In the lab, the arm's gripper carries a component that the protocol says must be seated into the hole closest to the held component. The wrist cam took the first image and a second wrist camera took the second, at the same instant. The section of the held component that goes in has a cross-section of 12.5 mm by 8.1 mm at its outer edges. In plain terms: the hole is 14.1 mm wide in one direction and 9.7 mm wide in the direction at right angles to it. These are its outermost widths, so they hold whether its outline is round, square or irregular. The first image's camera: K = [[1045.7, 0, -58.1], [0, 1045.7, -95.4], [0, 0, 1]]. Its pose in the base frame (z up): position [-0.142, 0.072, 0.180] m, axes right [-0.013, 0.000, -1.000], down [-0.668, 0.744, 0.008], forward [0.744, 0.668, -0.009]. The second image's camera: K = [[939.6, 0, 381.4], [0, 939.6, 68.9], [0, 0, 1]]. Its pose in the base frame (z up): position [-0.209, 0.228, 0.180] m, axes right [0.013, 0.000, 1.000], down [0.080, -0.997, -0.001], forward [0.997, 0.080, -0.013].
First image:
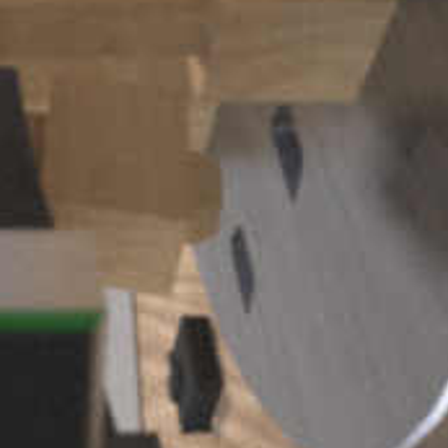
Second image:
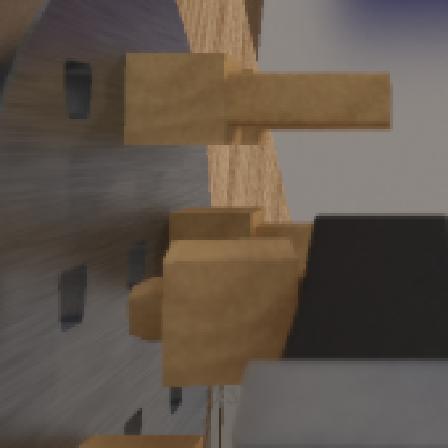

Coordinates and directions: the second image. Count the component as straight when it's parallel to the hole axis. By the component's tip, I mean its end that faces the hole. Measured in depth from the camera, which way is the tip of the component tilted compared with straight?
Toward the camera
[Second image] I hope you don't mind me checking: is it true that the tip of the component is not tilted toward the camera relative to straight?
No
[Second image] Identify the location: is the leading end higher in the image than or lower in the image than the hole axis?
Lower
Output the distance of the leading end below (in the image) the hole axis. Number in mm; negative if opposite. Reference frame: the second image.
+2
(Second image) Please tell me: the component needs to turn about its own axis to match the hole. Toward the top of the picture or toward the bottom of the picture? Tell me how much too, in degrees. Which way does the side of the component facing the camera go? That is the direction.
2.3° up
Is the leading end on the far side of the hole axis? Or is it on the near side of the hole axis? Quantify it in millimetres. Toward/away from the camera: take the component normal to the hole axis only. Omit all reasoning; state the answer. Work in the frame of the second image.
8 mm to the near side
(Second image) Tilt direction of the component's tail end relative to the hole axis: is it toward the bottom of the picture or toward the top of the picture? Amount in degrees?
1.9° up
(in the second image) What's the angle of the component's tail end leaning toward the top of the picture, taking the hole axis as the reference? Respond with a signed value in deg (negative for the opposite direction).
+1.9
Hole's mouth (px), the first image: (287,146)
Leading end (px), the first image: (218,196)
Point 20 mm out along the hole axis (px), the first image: (152,148)
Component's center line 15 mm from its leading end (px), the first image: (112,182)
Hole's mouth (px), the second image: (73,297)
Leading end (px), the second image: (131,309)
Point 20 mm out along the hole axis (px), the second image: (193,298)
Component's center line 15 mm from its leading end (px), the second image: (228,306)
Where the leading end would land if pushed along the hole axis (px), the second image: (54,309)
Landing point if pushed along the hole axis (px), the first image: (303,195)
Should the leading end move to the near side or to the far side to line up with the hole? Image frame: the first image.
Far side
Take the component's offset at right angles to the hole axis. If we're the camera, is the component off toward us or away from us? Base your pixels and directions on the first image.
toward us
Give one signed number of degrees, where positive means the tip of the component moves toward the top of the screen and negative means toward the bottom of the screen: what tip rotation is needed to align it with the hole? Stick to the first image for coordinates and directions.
8.1
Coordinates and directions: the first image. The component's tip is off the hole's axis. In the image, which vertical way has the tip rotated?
Down
